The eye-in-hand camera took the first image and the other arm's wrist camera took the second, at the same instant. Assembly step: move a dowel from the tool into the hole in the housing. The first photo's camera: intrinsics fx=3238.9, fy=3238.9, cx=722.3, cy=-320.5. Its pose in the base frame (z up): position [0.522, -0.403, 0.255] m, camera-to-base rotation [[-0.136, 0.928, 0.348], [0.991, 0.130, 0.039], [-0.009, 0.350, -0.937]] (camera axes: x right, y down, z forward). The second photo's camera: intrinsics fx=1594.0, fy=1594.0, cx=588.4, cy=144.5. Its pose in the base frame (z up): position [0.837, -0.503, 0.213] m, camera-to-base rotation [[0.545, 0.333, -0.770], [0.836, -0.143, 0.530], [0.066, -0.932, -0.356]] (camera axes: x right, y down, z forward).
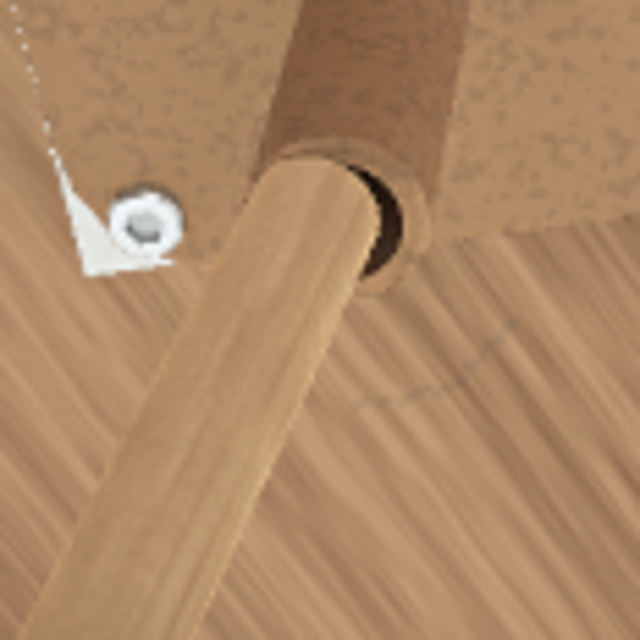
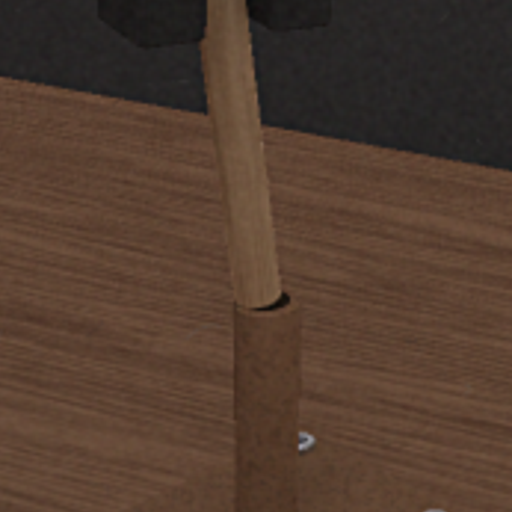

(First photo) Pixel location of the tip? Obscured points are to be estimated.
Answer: (315, 212)
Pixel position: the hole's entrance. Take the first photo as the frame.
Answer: (334, 223)
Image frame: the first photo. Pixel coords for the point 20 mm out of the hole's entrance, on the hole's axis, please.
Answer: (287, 423)
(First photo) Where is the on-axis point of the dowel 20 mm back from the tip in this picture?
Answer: (207, 433)
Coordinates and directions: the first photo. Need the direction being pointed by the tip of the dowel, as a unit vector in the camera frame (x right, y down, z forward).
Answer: [0.16, -0.41, 0.90]
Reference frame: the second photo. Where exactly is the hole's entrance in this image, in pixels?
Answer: (266, 299)
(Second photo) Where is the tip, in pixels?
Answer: (257, 294)
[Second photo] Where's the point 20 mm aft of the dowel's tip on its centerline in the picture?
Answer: (244, 189)
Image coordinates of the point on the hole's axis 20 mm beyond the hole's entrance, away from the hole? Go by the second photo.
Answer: (265, 186)
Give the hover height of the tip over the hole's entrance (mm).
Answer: 1 mm
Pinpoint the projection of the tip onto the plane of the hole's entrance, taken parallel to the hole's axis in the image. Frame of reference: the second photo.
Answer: (257, 298)
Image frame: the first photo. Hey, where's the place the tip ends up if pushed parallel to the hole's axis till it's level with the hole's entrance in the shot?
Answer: (317, 205)
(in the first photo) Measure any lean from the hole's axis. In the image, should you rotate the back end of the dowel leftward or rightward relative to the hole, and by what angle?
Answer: Rightward, 7°
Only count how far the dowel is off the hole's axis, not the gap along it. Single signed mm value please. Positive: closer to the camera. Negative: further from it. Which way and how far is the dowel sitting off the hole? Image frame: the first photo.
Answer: 1
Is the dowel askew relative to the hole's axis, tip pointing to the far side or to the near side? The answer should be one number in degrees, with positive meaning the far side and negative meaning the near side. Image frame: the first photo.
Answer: -6
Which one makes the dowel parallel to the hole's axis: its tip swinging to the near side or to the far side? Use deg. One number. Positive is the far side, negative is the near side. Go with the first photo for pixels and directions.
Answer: 6
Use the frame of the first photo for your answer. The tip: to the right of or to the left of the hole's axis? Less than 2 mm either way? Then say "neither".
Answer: neither
